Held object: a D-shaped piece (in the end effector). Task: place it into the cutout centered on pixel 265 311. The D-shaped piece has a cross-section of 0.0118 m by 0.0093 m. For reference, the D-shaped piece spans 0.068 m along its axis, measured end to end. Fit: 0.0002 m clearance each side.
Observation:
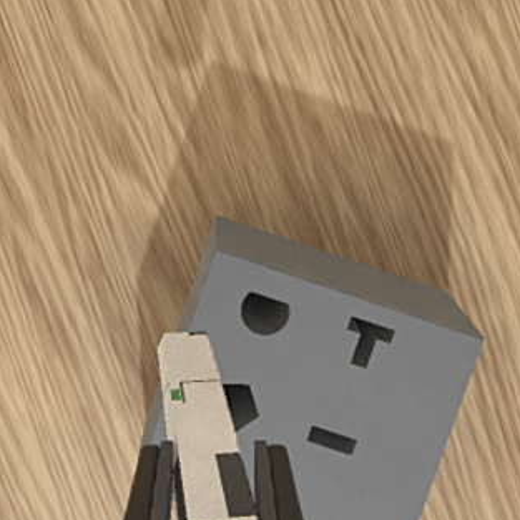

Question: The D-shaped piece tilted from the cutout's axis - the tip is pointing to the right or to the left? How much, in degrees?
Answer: Left, 8 degrees
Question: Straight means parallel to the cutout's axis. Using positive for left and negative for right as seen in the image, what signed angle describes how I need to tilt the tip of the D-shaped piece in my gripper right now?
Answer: -8°
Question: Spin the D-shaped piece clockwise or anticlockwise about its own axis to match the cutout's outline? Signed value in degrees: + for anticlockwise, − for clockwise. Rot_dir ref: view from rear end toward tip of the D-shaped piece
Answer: -19
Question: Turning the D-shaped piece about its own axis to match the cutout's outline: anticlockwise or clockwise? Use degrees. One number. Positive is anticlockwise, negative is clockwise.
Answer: -19
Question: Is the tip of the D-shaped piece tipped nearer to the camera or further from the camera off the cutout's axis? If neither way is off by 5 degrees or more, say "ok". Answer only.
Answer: ok
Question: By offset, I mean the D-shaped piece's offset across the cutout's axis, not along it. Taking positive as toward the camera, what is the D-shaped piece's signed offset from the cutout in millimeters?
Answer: -2.3 mm
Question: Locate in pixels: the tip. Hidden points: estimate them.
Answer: x=183, y=346
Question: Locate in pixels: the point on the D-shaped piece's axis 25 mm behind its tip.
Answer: x=194, y=399
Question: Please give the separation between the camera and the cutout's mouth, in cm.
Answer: 19.9 cm
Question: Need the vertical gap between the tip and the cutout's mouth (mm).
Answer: 14.5 mm
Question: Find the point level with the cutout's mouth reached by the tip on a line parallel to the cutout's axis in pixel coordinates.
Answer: x=186, y=320
